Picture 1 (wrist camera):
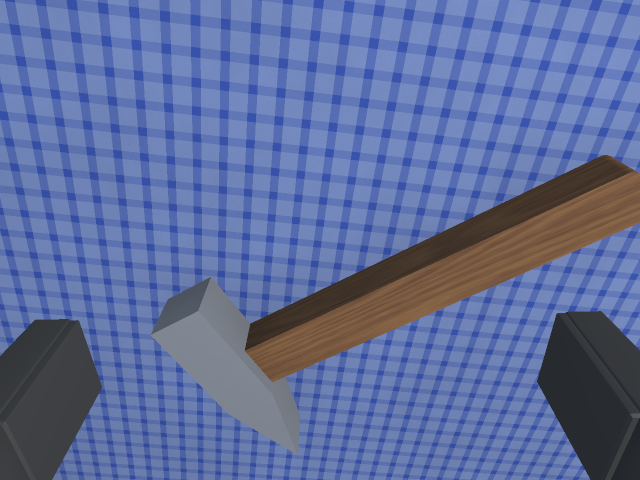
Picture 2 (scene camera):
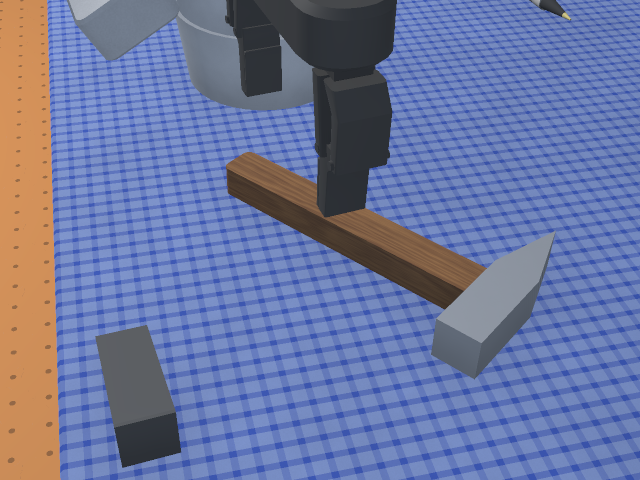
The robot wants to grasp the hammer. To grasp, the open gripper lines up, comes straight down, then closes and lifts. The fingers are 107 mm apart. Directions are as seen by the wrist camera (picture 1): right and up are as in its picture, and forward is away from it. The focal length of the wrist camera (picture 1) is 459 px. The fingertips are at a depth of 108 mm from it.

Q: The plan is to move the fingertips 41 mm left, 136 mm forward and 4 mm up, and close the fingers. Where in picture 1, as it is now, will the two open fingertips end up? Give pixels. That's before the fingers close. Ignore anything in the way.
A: (142, 283) and (343, 280)

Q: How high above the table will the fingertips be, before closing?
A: 6 mm

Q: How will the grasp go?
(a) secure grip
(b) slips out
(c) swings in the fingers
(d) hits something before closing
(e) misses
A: d

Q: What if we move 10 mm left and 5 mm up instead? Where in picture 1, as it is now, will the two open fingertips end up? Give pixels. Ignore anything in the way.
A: (52, 332) and (504, 325)

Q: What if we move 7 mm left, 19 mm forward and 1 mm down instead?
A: (102, 342) and (487, 336)
